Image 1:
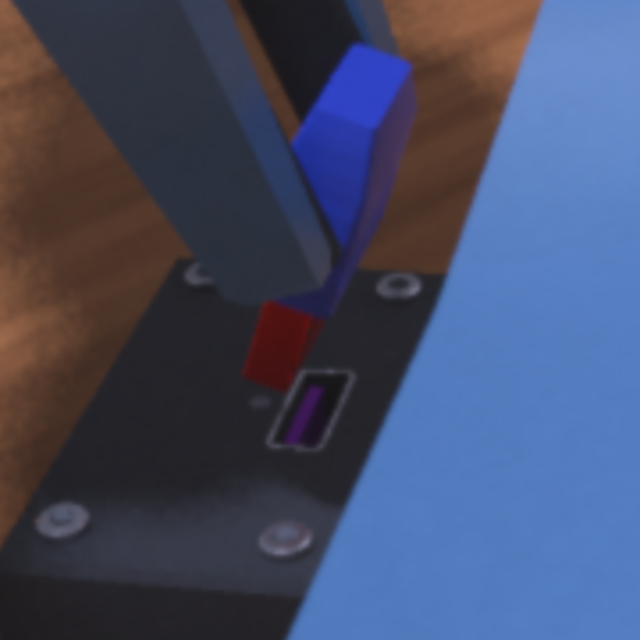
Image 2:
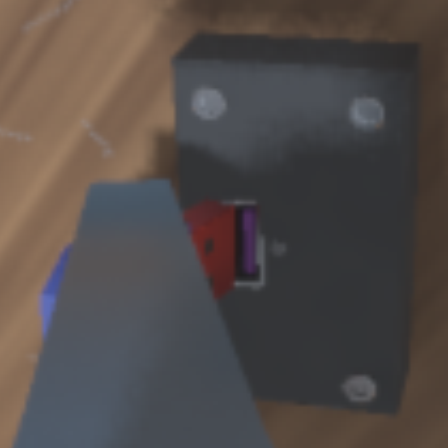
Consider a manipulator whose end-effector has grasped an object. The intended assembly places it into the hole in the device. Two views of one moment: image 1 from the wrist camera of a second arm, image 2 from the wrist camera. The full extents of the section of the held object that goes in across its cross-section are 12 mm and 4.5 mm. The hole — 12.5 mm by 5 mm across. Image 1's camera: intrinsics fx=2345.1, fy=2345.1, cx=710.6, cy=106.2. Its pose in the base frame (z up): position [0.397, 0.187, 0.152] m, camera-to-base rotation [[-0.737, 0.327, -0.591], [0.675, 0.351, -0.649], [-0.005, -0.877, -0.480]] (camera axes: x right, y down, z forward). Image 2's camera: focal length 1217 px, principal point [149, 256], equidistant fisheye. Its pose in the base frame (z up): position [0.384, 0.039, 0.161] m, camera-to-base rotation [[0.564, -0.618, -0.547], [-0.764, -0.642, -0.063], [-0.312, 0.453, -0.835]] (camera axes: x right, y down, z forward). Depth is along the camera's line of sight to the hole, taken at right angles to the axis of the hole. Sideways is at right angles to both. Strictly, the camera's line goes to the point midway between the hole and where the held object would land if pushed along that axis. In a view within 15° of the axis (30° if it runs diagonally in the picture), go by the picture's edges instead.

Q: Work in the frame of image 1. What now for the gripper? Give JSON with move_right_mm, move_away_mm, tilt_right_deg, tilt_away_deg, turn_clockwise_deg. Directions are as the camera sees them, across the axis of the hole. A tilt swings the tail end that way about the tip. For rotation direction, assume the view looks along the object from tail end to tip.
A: {"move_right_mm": 2.0, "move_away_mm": 5.2, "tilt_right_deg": -18, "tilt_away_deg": 8, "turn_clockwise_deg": -1}
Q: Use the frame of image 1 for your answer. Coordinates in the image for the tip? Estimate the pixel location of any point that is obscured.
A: [283, 350]
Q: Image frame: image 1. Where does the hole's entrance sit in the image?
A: [311, 408]
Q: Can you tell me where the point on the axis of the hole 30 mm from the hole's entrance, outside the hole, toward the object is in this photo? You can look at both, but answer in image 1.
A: [283, 147]
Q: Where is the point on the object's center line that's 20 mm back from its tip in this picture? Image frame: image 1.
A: [333, 186]
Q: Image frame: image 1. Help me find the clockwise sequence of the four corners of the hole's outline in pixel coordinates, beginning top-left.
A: [304, 371], [352, 374], [318, 448], [269, 444]
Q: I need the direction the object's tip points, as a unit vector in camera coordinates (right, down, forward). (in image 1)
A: [-0.32, 0.80, 0.51]
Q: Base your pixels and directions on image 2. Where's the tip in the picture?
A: [221, 243]
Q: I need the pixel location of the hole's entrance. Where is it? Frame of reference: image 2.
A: [241, 244]
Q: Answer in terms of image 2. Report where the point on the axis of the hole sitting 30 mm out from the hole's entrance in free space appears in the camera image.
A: [179, 355]
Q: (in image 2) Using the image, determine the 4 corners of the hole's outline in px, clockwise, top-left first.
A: [223, 202], [257, 205], [259, 284], [226, 281]
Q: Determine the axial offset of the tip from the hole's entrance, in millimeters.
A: 10.9 mm
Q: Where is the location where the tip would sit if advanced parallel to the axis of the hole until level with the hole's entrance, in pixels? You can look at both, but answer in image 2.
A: [241, 208]
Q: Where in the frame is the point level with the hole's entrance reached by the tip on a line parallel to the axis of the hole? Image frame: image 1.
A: [294, 442]
